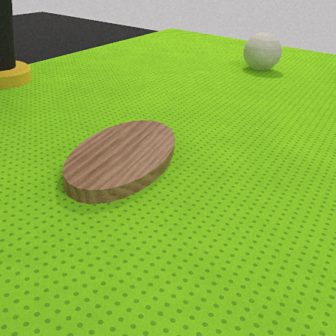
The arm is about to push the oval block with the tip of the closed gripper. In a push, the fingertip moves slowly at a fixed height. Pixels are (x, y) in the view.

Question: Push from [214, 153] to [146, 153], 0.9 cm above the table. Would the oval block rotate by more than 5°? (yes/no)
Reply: no
